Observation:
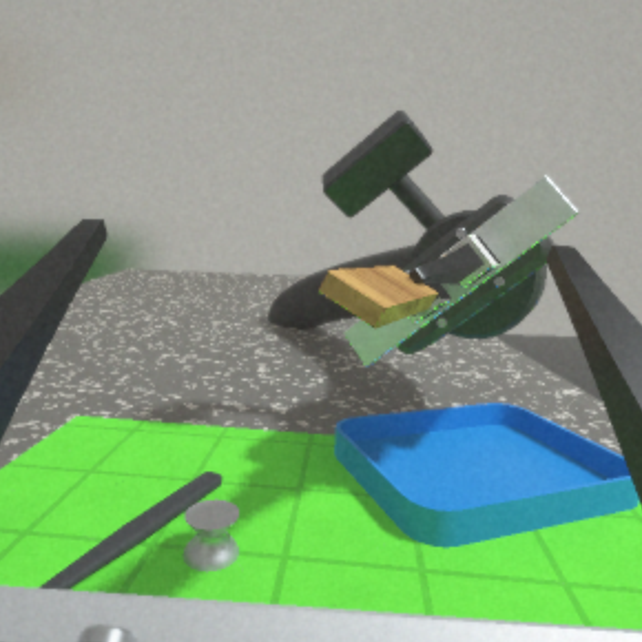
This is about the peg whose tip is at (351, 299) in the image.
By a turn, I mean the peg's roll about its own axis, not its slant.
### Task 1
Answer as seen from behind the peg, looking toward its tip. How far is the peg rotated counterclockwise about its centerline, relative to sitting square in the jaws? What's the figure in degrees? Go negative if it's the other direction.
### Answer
-22.5
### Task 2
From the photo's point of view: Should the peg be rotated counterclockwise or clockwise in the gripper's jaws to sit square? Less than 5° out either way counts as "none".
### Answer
Clockwise
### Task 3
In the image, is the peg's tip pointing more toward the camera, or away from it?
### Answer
Toward
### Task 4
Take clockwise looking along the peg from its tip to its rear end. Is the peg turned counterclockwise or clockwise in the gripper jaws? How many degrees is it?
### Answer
22.5° counterclockwise
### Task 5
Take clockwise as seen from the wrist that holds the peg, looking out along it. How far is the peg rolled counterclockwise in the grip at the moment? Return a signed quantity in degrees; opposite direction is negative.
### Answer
-22.5
